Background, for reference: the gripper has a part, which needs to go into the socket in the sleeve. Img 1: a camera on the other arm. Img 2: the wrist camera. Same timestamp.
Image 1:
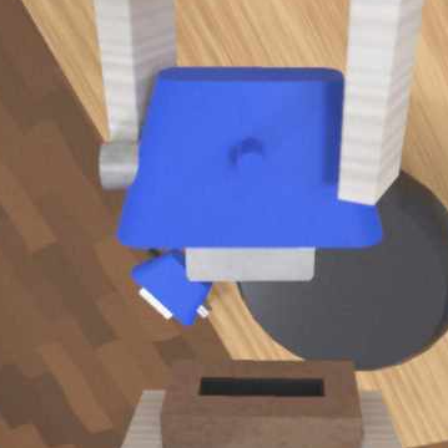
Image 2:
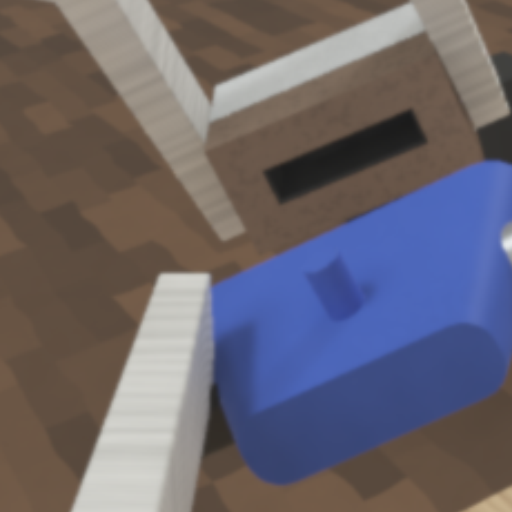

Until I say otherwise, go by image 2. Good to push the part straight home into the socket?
Not yet. Swing the part's tail end 2° away from the camera, pivoting on its tip. Turn it 3° clockwise, as seen from its tail end. Move the part 2 mm left and 1 mm toward the camera. Then guide it straight in.
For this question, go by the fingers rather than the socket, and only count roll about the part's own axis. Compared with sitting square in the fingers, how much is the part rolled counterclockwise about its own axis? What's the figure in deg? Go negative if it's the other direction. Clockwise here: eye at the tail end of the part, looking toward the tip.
26
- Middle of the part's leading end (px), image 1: (250,274)
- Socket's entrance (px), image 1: (261,386)
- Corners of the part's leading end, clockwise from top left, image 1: (191,268), (308,268), (310,280), (190,281)
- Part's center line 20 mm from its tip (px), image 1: (250,169)
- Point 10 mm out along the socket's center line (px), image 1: (261,341)
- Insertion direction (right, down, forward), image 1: [0.00, 0.91, 0.41]
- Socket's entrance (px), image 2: (345,157)
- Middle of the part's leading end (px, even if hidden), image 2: (368,239)
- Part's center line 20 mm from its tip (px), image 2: (369,322)
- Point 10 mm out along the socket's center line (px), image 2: (346,189)
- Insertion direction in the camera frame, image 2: [-0.04, -0.30, 0.95]
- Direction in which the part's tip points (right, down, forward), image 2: [-0.01, -0.27, 0.96]
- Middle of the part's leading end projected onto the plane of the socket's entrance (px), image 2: (362,159)
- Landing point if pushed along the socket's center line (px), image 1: (251,382)
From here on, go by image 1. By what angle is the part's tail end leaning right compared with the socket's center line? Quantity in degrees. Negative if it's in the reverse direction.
1
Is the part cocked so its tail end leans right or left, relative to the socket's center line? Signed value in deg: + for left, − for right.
-1
